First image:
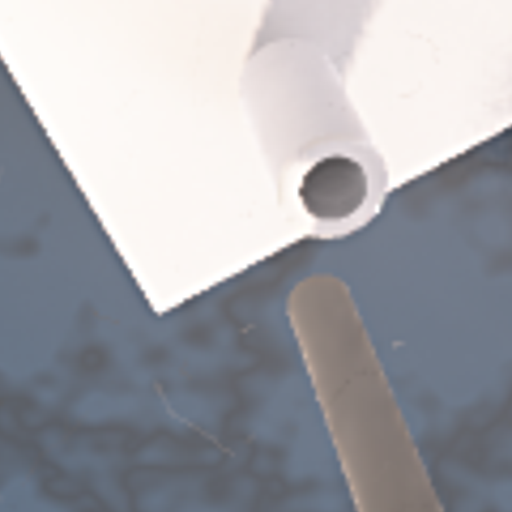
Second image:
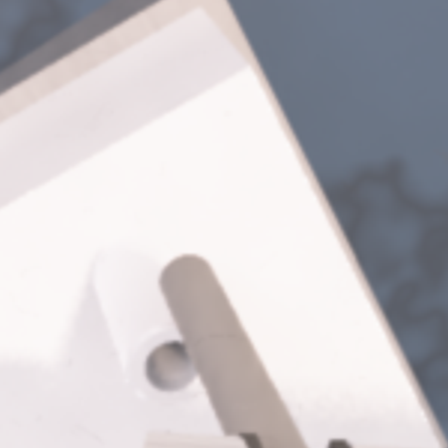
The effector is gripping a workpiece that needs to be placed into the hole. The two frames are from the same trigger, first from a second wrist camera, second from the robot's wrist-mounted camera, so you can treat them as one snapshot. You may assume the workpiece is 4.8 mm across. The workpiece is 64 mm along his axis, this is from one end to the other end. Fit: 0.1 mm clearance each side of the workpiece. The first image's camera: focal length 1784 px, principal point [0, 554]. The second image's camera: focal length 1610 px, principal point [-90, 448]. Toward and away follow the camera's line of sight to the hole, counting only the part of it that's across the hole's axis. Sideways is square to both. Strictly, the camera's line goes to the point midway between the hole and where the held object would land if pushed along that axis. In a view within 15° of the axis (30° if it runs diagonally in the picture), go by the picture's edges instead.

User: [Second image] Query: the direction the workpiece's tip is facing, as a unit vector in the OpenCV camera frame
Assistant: [-0.03, -0.47, 0.88]
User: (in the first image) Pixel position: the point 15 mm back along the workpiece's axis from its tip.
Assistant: [356, 400]
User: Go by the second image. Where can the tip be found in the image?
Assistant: [186, 279]
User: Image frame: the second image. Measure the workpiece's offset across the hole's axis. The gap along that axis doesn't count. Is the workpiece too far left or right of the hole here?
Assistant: right
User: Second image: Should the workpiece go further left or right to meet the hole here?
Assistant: left
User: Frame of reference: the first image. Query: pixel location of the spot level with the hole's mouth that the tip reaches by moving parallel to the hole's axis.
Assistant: [316, 297]
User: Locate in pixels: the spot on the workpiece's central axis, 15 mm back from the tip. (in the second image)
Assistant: [222, 354]
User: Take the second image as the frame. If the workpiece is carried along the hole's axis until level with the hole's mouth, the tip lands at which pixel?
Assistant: [184, 274]
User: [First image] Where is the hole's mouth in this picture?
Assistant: [333, 188]
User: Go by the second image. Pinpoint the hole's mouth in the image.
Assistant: [172, 366]
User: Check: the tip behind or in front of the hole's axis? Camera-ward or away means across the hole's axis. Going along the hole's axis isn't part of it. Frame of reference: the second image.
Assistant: in front
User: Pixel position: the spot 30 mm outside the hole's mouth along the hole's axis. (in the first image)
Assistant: [424, 386]
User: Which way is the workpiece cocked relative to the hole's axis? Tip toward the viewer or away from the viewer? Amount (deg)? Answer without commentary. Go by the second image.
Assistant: 0 degrees
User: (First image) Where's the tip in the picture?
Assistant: [319, 303]
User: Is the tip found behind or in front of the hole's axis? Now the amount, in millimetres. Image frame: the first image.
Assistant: 7.6 mm behind
